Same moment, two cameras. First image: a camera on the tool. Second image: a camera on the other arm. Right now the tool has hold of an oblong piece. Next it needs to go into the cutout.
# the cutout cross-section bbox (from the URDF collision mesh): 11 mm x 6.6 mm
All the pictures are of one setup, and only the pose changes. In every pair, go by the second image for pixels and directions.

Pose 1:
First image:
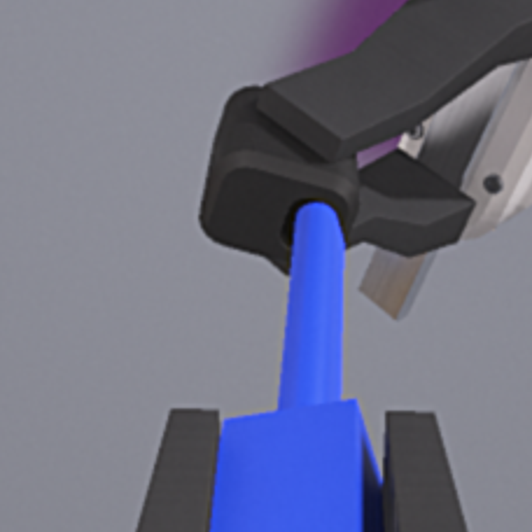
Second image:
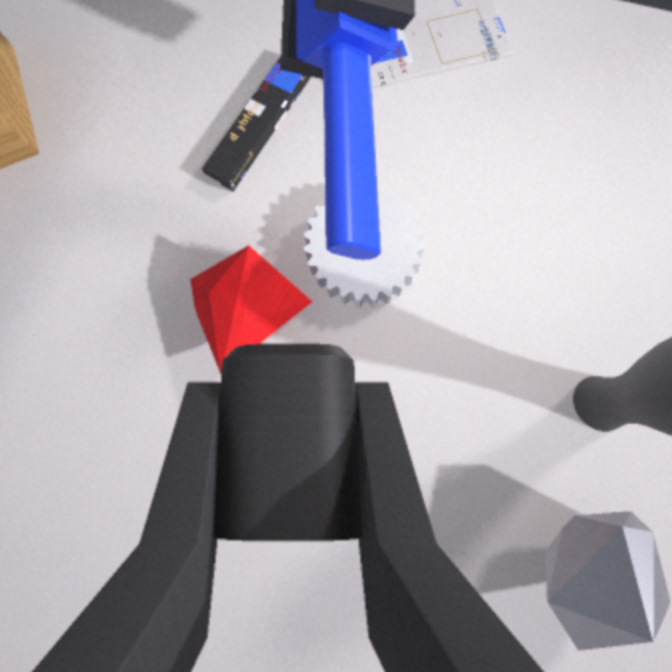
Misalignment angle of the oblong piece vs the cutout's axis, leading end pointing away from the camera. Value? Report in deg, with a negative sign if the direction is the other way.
-2
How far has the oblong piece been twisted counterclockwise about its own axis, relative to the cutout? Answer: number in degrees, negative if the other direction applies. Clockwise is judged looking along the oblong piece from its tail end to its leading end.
+33
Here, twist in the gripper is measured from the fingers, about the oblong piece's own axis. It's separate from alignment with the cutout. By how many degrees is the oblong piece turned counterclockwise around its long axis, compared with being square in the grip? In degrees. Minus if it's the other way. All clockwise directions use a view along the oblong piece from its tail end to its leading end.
+15
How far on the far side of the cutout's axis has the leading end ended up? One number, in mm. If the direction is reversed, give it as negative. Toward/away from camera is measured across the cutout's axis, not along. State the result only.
+1.2
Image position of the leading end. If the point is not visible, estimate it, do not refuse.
(353, 252)
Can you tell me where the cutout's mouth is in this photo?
(287, 351)
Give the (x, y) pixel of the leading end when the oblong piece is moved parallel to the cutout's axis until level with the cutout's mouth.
(358, 351)
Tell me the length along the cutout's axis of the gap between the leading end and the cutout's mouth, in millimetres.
16.3 mm

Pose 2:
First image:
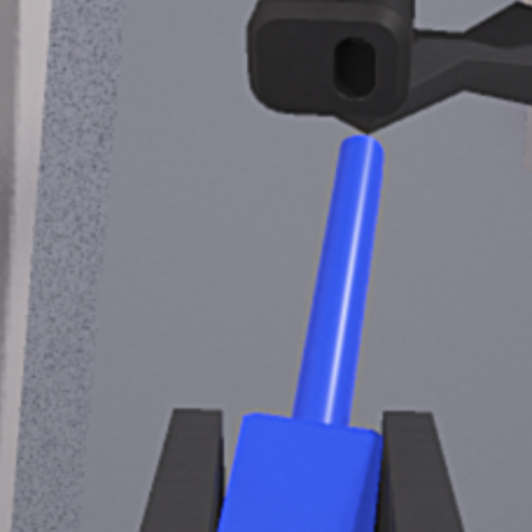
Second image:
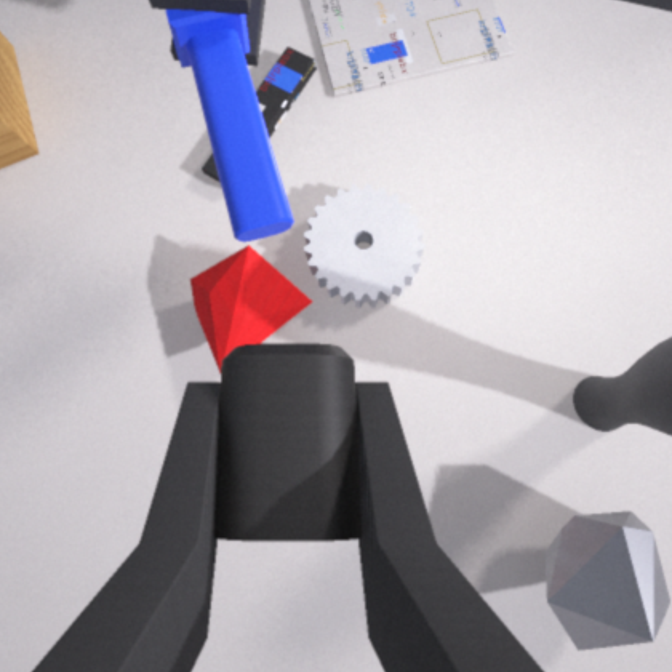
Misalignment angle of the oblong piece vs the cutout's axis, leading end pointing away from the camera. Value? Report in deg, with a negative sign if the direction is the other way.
-3
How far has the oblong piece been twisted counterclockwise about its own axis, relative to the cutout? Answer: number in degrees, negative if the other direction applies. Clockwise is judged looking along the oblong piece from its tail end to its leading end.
-1
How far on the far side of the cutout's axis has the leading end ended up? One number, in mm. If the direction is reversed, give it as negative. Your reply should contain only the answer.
-2.7
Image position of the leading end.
(264, 231)
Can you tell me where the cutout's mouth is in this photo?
(287, 351)
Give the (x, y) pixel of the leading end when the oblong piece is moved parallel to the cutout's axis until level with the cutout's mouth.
(262, 348)
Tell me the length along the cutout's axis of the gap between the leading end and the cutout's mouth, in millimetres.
18.9 mm

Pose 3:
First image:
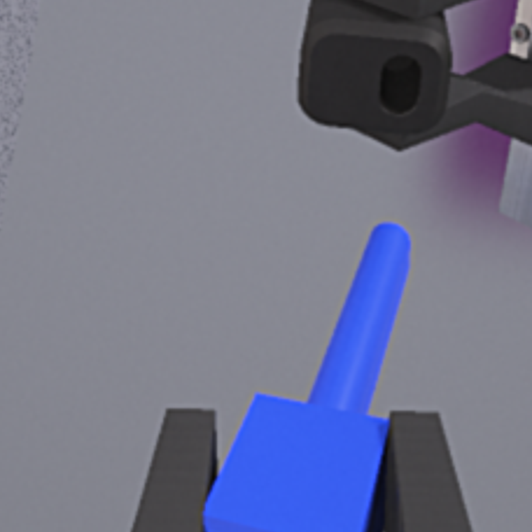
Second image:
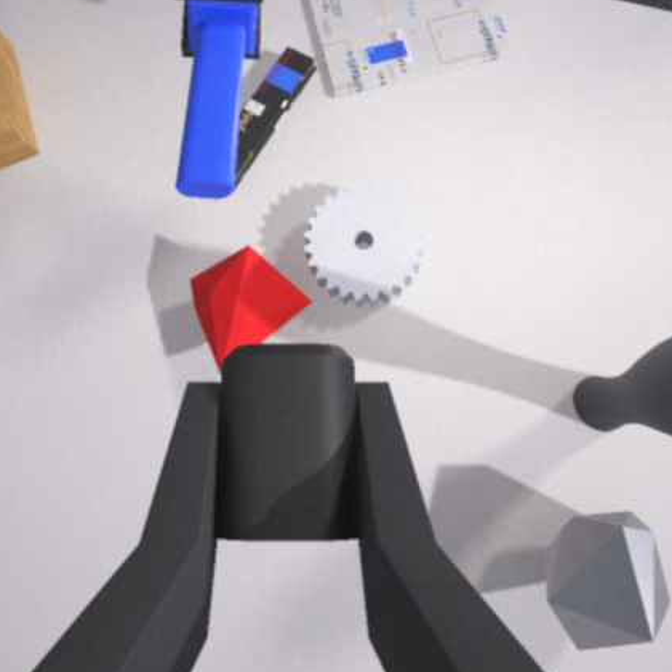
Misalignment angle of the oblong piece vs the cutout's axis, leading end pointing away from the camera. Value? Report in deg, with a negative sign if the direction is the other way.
-11
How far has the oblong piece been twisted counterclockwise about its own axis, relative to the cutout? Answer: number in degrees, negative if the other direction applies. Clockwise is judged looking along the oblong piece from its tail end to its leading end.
+4
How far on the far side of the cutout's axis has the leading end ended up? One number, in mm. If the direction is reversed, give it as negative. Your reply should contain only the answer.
+1.5
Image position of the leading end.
(204, 190)
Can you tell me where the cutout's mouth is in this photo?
(287, 351)
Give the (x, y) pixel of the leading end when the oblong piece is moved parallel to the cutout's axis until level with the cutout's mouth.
(194, 351)
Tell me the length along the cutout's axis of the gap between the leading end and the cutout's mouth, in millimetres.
27.8 mm

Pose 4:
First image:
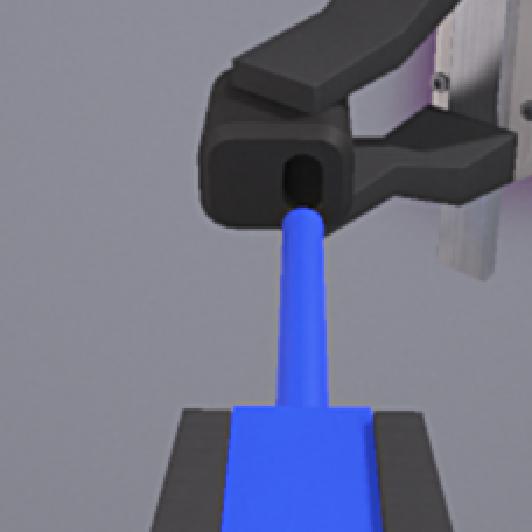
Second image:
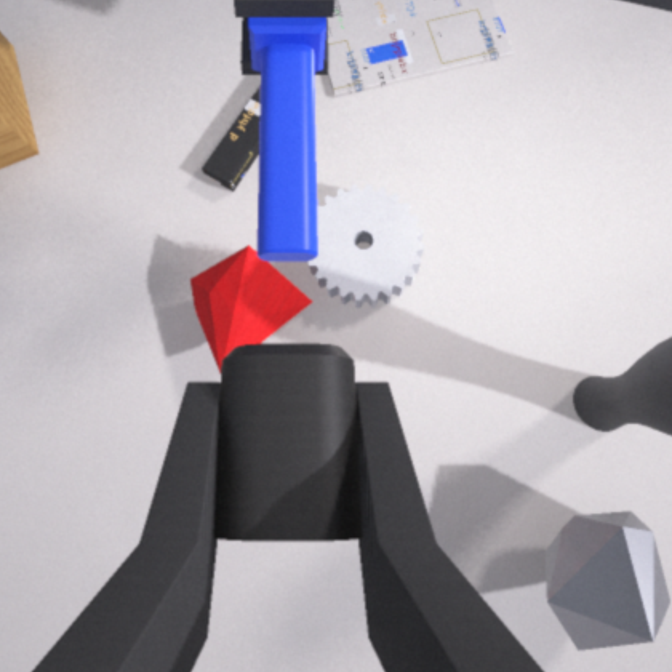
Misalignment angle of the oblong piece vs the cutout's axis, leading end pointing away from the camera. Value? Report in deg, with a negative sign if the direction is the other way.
0
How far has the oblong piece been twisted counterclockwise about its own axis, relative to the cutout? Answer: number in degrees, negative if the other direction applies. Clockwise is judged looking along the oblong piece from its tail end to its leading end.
0
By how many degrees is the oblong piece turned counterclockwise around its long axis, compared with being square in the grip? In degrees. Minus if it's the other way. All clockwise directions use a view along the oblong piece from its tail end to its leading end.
0
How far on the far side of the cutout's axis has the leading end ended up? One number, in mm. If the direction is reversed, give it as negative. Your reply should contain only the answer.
0.0
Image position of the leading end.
(287, 257)
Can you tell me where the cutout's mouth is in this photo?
(287, 351)
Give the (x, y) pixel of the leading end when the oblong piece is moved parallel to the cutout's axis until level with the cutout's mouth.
(287, 351)
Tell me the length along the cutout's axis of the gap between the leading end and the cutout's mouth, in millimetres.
15.3 mm

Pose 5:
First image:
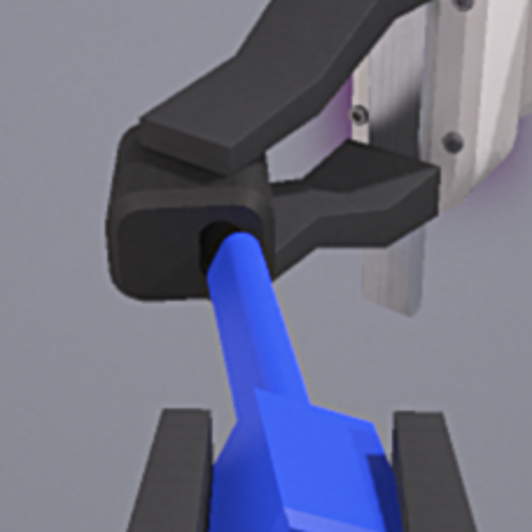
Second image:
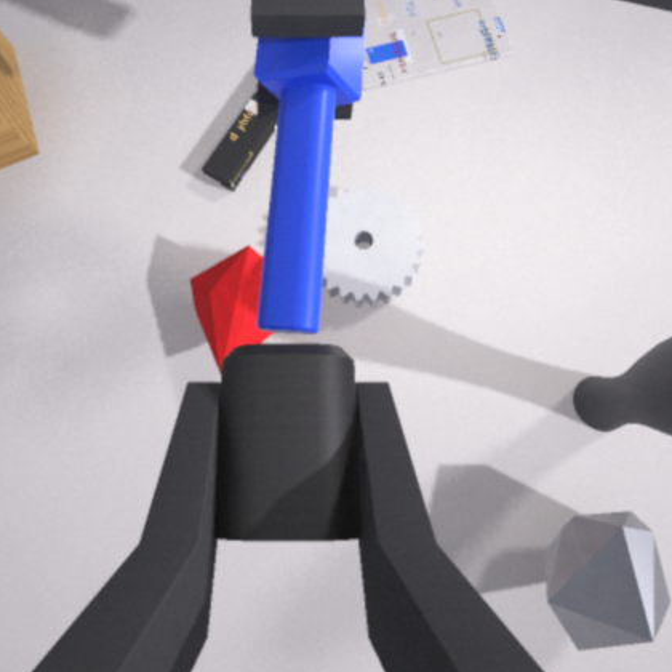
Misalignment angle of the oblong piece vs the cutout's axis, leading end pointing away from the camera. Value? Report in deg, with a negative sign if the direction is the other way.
+6
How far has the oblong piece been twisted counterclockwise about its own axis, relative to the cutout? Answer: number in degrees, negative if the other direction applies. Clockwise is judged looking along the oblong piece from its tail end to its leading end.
-27
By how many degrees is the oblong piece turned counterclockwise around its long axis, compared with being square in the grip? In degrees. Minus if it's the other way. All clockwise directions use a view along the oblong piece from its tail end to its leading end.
-26
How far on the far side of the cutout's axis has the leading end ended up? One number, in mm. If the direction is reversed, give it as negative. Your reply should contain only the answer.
-1.8
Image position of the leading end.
(287, 331)
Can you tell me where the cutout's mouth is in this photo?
(287, 351)
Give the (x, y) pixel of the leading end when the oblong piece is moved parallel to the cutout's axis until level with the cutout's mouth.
(287, 349)
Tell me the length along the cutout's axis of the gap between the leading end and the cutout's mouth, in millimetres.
2.7 mm
